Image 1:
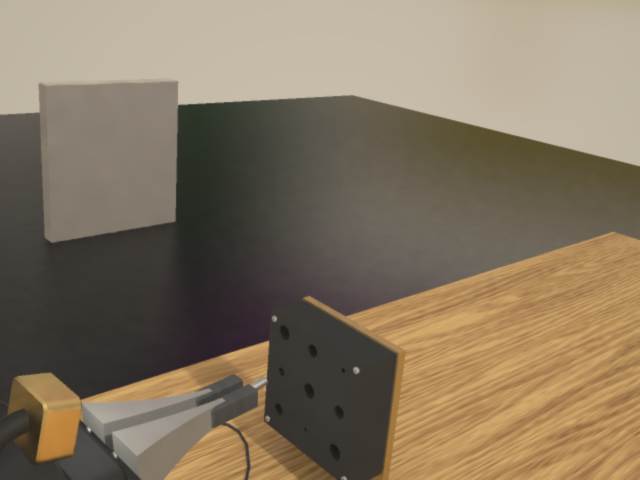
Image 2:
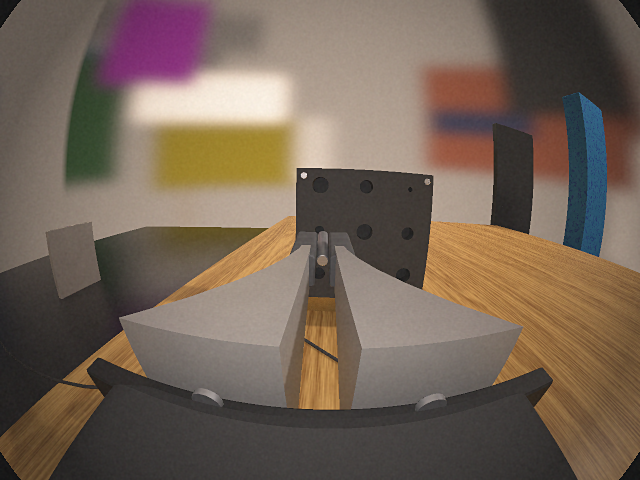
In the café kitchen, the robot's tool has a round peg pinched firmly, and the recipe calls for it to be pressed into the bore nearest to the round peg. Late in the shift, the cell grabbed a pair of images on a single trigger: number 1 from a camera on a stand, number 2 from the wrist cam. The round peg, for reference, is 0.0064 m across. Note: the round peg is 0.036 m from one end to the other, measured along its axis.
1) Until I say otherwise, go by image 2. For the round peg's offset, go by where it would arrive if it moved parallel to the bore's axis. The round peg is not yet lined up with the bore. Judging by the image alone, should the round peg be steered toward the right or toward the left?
Toward the left

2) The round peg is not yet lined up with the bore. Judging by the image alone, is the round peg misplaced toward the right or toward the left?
Toward the right

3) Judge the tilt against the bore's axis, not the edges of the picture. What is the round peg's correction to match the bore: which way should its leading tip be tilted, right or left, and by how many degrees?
Right, 2 degrees

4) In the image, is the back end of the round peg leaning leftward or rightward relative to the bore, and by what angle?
Rightward, 2°

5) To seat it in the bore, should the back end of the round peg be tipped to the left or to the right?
left

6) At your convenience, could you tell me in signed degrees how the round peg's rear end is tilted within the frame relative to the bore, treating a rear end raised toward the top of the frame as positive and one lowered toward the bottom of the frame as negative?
-11°

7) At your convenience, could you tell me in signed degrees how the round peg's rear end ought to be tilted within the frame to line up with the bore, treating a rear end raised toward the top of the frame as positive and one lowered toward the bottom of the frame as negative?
+11°

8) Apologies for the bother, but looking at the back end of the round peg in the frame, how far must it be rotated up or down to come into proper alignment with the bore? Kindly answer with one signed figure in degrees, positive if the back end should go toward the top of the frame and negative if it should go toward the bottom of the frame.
+11°
